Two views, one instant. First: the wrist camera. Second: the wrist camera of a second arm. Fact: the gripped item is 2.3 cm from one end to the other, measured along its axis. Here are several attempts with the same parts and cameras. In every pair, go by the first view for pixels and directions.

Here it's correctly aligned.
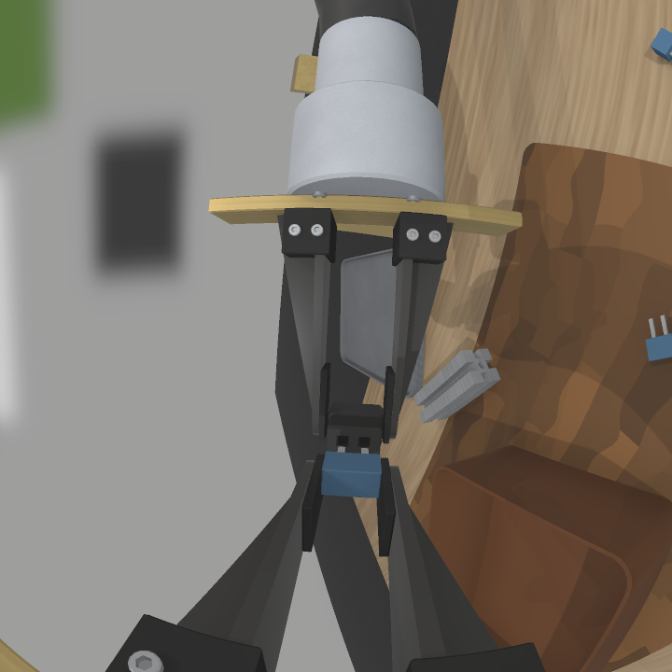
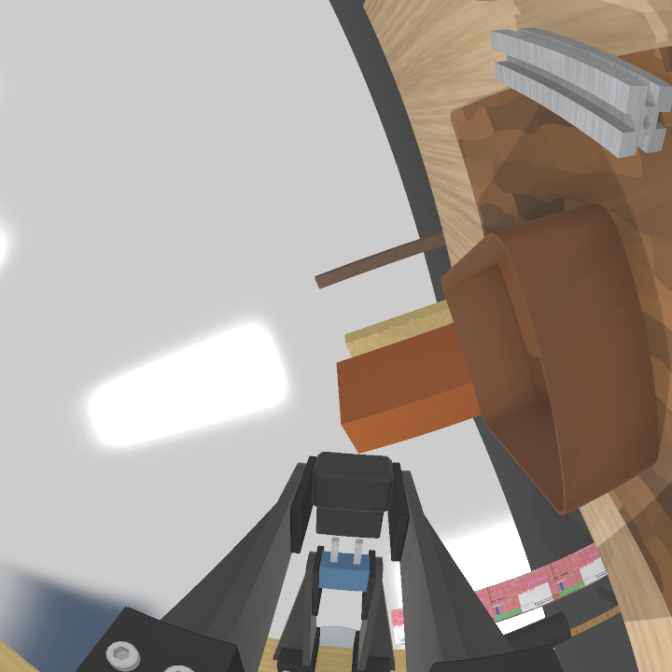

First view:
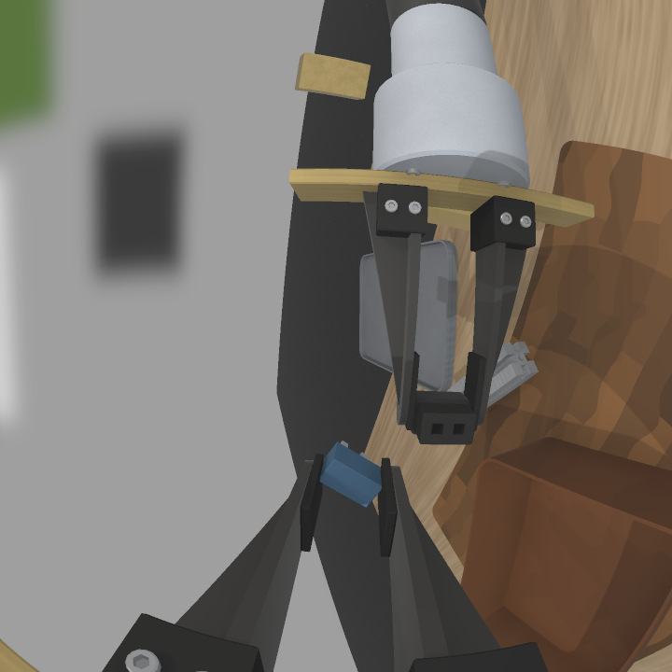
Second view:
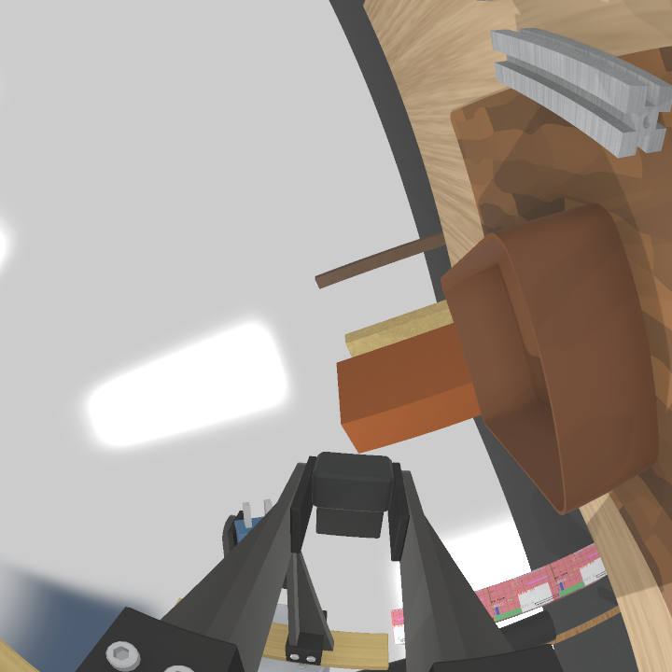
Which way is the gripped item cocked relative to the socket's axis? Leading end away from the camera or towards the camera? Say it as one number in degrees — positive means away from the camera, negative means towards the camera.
0
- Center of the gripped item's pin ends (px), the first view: [353, 450]
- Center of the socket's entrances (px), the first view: [448, 429]
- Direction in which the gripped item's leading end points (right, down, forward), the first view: [0.07, -0.13, 0.99]
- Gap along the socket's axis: 1.7 mm

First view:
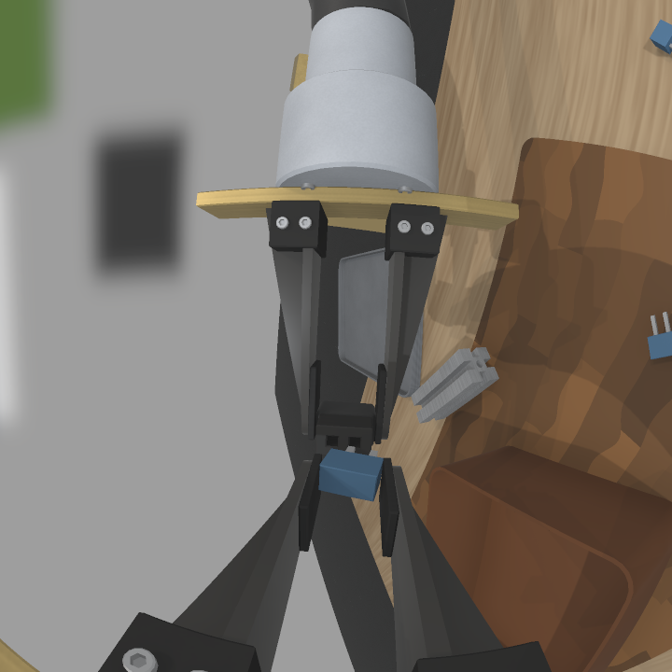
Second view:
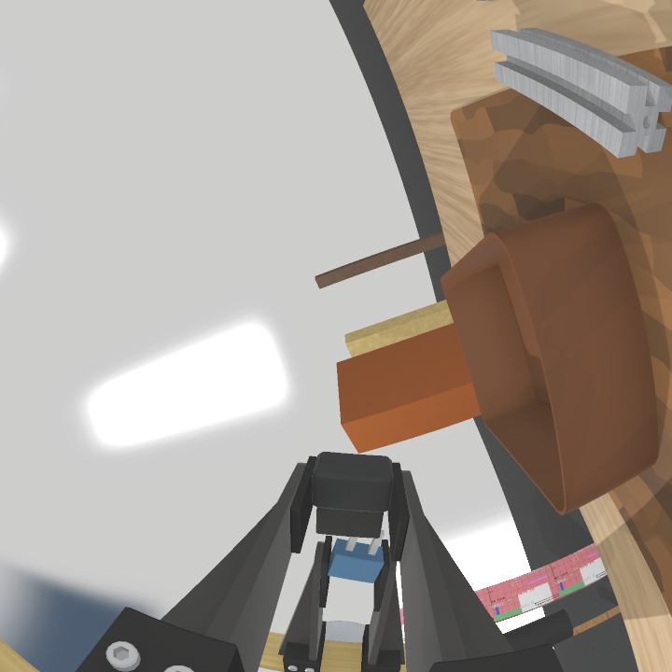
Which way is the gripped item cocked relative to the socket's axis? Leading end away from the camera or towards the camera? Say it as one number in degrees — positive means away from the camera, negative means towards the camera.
0
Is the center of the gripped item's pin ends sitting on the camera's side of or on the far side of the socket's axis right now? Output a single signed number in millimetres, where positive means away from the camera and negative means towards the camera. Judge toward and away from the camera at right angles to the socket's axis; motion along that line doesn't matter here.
+1.7
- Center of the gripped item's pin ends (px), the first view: [362, 451]
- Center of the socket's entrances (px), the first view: [343, 442]
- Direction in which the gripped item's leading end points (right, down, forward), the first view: [0.27, -0.11, 0.96]
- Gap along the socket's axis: 2.8 mm

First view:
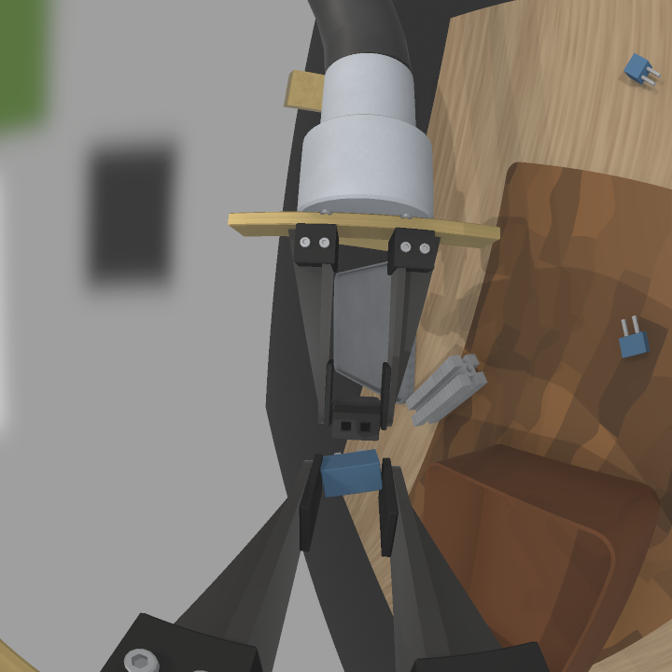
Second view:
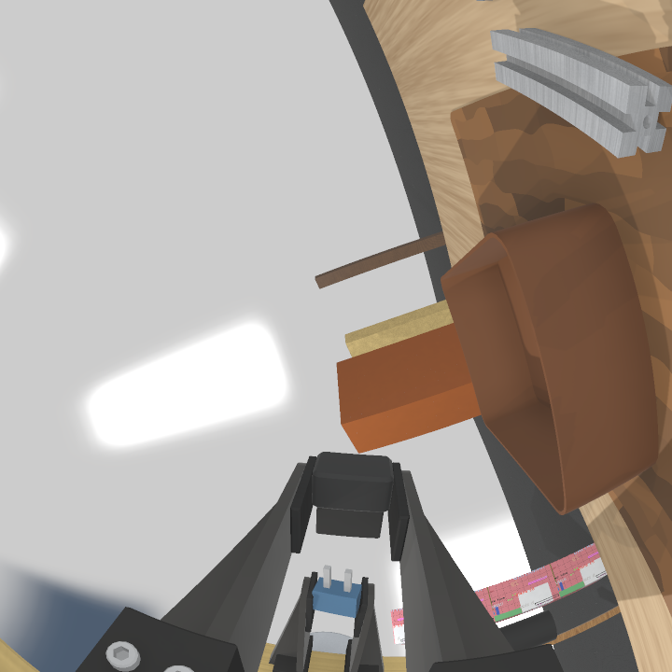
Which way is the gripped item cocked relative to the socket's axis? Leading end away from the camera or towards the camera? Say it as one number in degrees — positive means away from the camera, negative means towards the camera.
+4
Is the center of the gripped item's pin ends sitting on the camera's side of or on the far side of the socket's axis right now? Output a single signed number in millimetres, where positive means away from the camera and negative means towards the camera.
+1.5
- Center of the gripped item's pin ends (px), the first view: [349, 454]
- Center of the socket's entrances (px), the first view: [355, 427]
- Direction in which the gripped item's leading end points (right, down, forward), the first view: [-0.01, -0.01, 1.00]
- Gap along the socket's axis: 24.2 mm

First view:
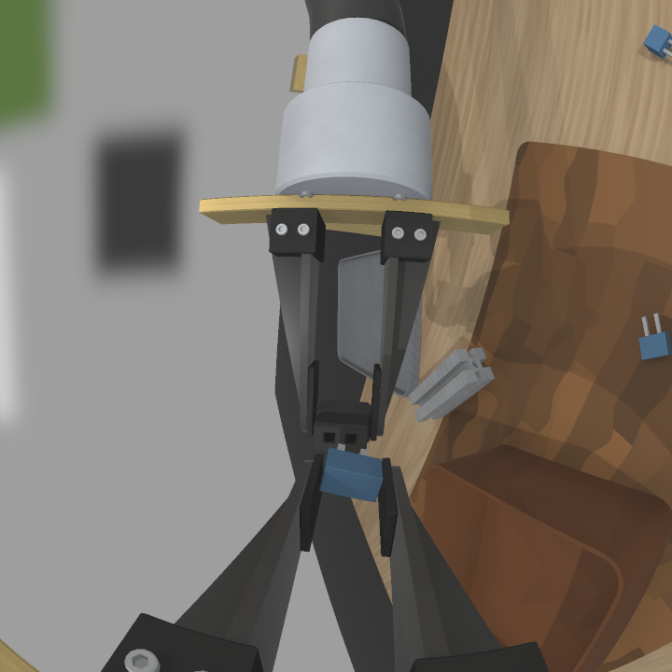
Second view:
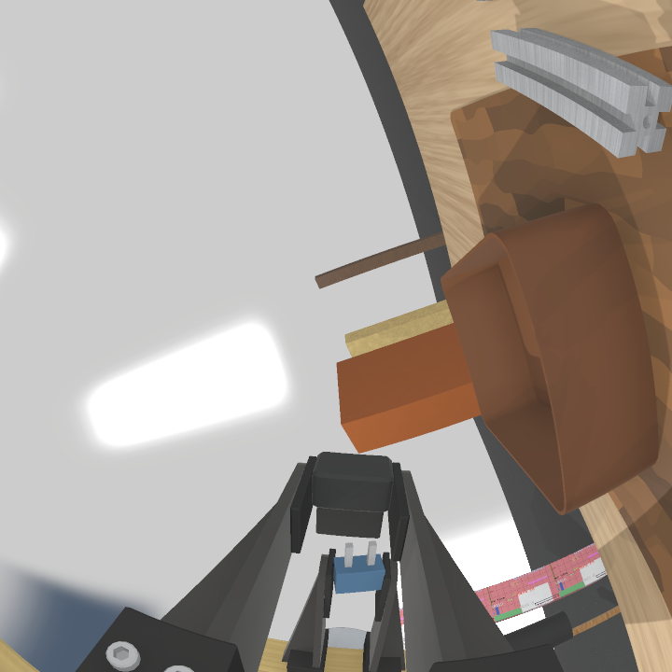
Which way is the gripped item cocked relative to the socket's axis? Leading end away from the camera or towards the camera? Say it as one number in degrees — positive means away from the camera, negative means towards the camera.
-2
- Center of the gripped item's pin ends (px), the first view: [352, 449]
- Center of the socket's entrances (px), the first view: [340, 438]
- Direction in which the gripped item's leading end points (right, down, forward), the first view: [0.05, -0.16, 0.99]
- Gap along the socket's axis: 8.3 mm

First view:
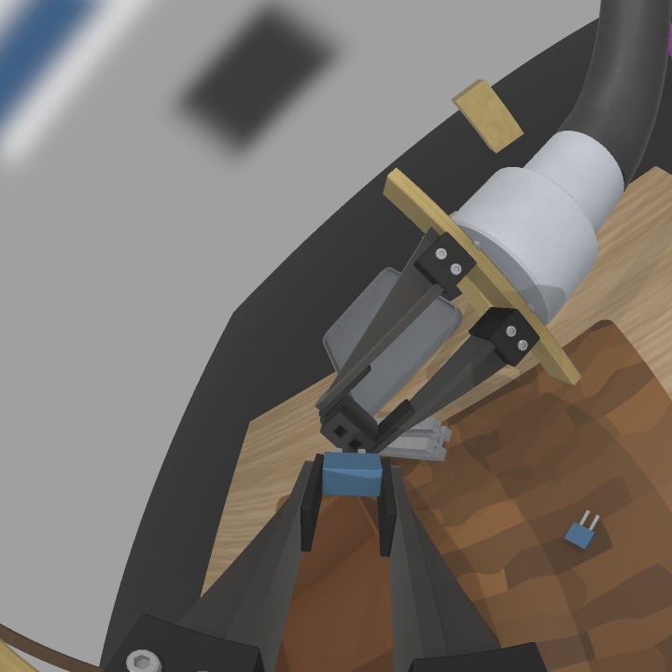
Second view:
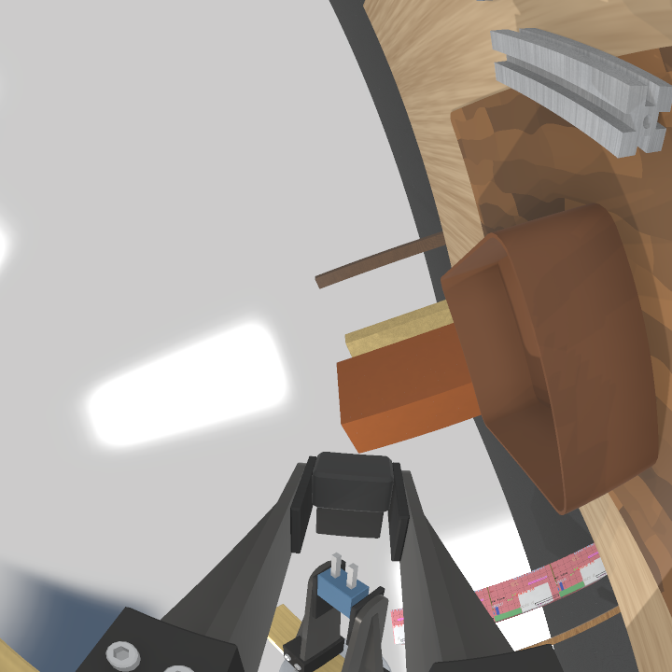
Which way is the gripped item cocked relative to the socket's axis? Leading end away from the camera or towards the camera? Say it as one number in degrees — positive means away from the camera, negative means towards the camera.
+3
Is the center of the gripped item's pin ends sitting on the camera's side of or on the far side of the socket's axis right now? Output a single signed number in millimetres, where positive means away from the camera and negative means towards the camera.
-1.9
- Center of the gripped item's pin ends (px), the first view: [349, 451]
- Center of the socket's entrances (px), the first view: [347, 438]
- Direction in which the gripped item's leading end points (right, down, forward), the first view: [0.01, -0.09, 1.00]
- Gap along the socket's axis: 14.9 mm
